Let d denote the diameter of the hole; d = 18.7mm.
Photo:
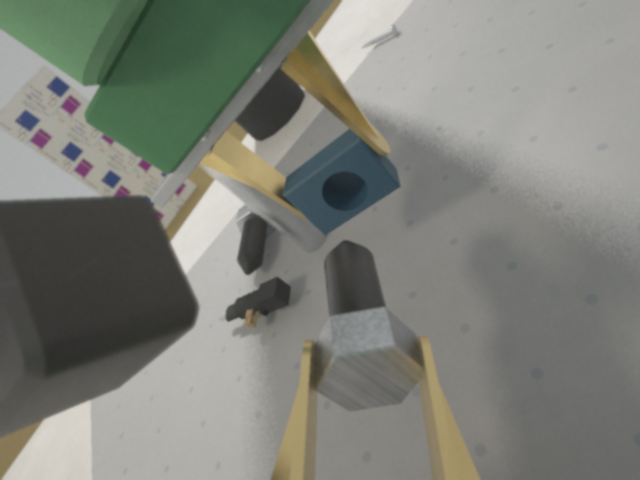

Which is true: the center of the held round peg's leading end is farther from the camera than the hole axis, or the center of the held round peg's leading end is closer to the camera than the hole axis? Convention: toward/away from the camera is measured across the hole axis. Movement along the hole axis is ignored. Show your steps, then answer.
Tip at (345, 244), hole at (344, 191)
Gap along the axis ≈ 29.2 mm
Pushed straight in, it lands at (345, 200)
Its miss has a component of 8.8 px farther from the camera
Scale that way ≈ 2.07 px/mm
Offset = 8.8 / 2.07 = 4.3 mm
Final answer: farther

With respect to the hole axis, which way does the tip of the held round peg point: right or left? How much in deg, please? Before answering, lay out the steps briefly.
Tip at (345, 244)
50 mm back along its center line: (366, 362)
If it were straight, that would be at (347, 363)
The difference has a component of 19.6 px right
At about 3.82 px/mm, that's 19.6 / 3.82 = 5.1 mm
Its rear end leans asin(5.1 / 50) = 6° that way, so its tip points left
Final answer: 6° left
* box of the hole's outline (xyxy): [321, 171, 367, 210]
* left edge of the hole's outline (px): (321, 192)
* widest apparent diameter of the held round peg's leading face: 12 px
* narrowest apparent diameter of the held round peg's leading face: 9 px
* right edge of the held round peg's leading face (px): (351, 244)
